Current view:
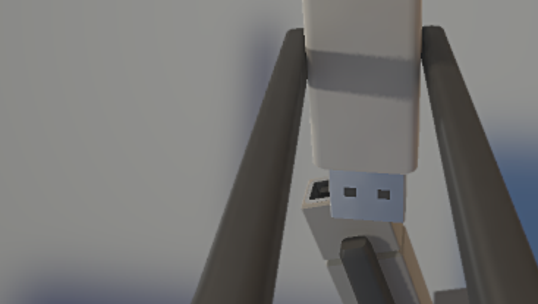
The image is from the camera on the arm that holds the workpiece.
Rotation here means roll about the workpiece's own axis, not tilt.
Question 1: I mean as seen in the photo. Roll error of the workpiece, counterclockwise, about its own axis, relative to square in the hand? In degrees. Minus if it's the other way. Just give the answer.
-7.5

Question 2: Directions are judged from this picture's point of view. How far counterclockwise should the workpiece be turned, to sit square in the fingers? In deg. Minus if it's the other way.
7.5

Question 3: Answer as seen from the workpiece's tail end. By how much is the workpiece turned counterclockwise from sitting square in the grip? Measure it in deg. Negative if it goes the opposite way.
-7.5
